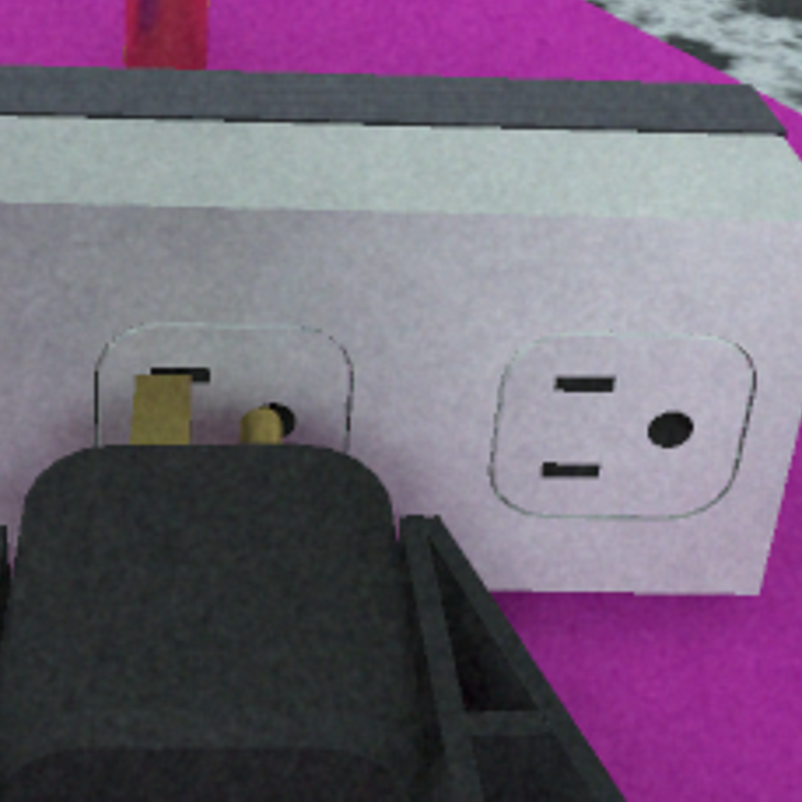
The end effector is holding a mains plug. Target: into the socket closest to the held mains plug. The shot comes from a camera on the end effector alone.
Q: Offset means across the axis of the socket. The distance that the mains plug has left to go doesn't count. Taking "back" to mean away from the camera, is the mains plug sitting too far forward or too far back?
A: too far forward

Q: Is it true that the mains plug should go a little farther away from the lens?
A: Yes

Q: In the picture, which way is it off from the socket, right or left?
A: left

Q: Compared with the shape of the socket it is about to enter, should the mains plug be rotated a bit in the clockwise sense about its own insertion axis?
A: Yes

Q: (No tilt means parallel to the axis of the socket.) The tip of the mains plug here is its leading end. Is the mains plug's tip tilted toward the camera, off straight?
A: Yes.

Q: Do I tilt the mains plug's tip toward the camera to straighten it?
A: No.

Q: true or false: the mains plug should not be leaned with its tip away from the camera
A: false
